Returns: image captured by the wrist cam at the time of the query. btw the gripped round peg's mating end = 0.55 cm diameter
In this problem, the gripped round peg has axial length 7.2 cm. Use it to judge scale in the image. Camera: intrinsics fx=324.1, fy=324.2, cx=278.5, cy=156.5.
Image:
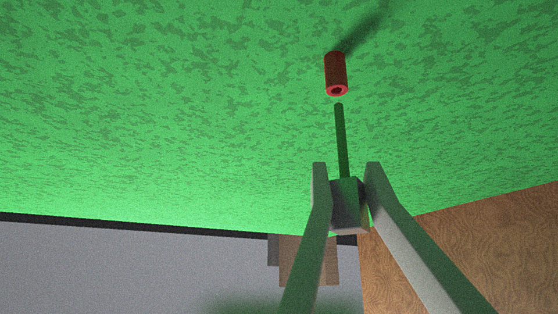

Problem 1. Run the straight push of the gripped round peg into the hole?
Yes. It's lined up and straight, so slide it straight in.

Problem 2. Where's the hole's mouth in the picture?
[337, 91]

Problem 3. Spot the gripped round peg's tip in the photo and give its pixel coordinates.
[338, 104]

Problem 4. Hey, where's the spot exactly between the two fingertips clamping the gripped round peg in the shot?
[344, 174]

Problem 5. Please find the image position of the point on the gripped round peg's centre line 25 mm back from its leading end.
[341, 143]

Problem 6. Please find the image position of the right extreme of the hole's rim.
[342, 90]

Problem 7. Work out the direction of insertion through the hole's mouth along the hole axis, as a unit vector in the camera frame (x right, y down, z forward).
[-0.01, -0.92, 0.39]

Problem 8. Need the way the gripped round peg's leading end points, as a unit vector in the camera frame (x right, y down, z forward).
[-0.01, -0.92, 0.38]

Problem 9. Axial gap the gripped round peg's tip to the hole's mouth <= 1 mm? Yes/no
No

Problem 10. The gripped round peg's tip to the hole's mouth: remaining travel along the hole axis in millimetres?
8.8 mm

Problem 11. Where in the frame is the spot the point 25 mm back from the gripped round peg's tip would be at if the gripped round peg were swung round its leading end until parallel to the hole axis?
[341, 143]

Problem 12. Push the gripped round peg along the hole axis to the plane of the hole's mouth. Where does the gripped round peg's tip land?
[337, 91]
